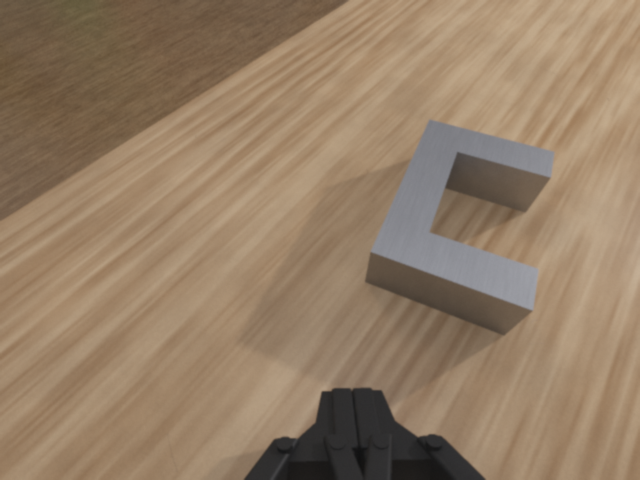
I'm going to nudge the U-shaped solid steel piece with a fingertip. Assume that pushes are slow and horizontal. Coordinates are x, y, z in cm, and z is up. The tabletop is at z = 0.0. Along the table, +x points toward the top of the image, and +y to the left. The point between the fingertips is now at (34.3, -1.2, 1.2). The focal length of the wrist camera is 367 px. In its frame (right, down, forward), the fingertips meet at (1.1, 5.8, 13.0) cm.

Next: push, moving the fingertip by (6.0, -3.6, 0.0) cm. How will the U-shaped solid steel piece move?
It slides along with almost no turn.
